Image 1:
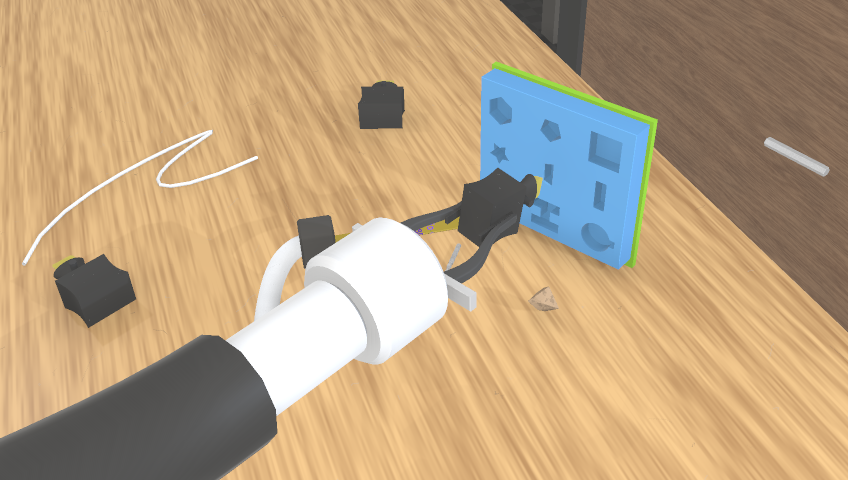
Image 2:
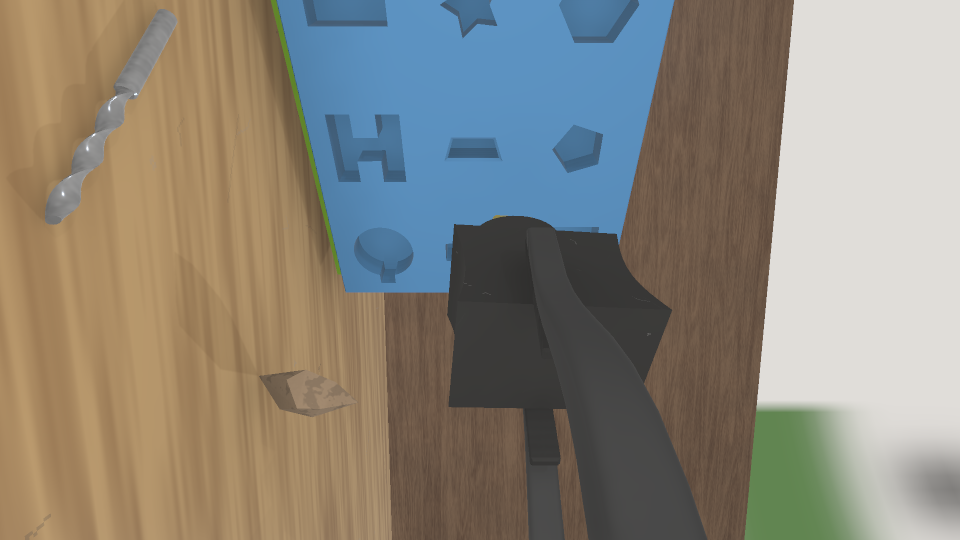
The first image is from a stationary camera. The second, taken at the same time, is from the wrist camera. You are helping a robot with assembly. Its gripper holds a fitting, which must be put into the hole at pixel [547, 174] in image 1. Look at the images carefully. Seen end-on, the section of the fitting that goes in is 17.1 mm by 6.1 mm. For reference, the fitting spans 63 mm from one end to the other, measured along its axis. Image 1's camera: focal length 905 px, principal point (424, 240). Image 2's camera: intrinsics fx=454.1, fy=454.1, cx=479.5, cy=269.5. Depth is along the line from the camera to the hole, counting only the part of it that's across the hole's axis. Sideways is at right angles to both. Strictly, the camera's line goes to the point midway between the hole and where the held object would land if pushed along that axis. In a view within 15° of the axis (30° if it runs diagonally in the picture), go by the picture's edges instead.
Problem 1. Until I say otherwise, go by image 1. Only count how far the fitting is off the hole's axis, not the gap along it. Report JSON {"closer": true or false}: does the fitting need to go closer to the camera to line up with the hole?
{"closer": false}
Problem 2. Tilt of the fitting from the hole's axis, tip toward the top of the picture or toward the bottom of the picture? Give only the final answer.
down
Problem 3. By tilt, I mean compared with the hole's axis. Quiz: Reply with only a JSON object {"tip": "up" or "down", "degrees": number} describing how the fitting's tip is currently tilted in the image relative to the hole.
{"tip": "down", "degrees": 8}
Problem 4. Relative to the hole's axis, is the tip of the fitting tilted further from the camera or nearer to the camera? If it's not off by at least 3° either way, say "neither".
neither
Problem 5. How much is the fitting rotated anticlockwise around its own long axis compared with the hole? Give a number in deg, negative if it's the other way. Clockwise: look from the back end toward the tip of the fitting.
-6
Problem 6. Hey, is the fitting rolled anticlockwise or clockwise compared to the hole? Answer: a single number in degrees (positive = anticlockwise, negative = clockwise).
-6
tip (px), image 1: (538, 184)
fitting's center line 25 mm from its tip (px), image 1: (514, 197)
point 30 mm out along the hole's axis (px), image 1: (523, 193)
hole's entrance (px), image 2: (473, 149)
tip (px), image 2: (512, 223)
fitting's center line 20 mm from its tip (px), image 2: (522, 254)
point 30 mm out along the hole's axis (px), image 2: (472, 190)
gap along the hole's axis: 29.7 mm
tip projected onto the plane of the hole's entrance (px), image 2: (507, 180)
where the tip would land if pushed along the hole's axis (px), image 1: (562, 165)
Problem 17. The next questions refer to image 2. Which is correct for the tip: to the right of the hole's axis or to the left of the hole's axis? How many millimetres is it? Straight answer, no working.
11.8 mm right
